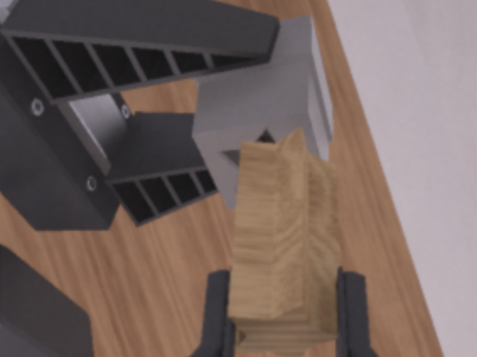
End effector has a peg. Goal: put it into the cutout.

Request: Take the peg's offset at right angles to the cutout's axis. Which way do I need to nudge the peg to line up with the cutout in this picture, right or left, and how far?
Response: Left, 5.2 mm

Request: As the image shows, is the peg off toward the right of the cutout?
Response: Yes

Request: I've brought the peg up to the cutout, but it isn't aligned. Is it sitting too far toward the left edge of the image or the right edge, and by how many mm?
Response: The right edge, 5.2 mm

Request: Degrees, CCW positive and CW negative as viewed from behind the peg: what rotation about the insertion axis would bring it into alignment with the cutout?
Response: 14.3°

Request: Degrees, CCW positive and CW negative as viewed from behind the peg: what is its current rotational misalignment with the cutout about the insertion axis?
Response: -14.3°

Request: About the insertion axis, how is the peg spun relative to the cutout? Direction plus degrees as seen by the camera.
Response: CW 14.3°

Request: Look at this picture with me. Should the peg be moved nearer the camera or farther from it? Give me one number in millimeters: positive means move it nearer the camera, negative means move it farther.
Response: -16.0 mm

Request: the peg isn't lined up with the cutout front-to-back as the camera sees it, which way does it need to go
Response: back, away from the camera
